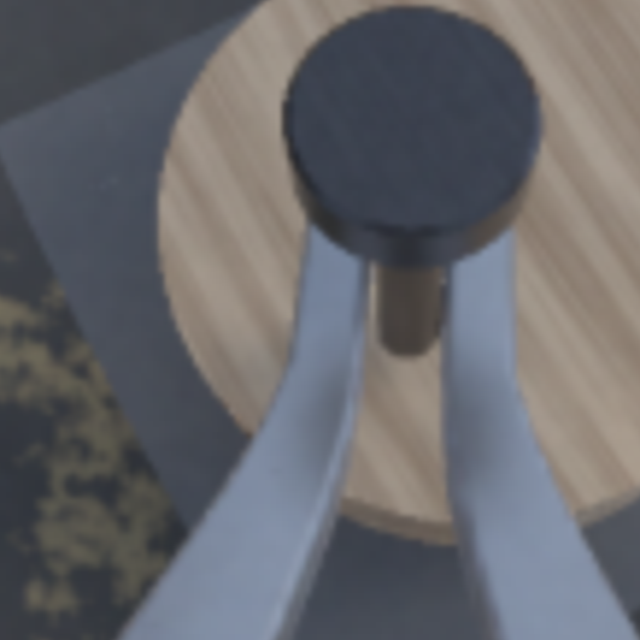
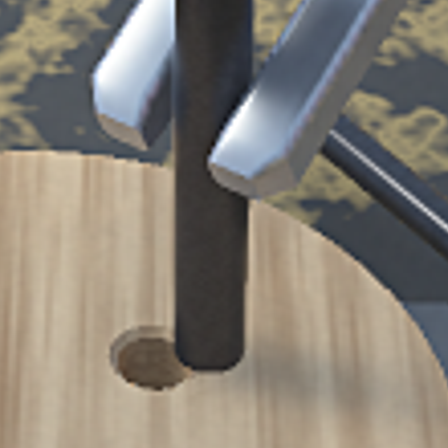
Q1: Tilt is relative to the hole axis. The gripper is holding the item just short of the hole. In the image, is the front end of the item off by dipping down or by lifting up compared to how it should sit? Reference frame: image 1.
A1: down
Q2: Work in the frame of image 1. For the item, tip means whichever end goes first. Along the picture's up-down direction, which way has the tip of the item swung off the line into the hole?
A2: Downward
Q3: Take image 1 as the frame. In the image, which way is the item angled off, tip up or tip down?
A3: Tip down
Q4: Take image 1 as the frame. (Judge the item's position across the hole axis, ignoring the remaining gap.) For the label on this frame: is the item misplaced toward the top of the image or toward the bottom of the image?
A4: Bottom
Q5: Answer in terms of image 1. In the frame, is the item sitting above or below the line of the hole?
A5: Below
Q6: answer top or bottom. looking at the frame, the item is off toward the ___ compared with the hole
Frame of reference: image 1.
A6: bottom
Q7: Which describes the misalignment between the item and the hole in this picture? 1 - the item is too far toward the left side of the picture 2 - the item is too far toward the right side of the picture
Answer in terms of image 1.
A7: 1
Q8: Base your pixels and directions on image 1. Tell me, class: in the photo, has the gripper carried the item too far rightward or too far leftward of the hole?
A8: It has carried it too far leftward.
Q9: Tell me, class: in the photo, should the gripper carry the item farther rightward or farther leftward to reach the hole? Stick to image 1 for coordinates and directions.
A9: It should carry it farther rightward.
